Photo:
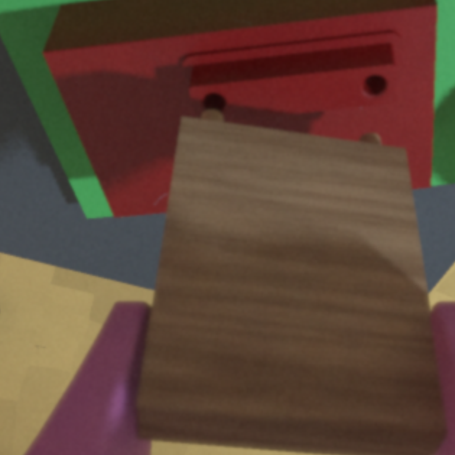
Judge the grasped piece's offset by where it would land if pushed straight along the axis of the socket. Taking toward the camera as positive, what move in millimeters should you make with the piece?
6 mm
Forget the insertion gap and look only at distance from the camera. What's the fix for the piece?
Move it toward the camera.
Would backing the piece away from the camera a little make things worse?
Yes
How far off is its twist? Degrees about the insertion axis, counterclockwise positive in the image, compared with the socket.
-16.8
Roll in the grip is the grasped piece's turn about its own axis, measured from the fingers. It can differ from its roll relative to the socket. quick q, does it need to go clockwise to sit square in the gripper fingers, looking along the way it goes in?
no
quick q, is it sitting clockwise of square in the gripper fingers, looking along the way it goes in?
yes
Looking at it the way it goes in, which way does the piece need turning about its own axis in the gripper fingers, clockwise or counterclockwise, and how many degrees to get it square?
9.7° counterclockwise
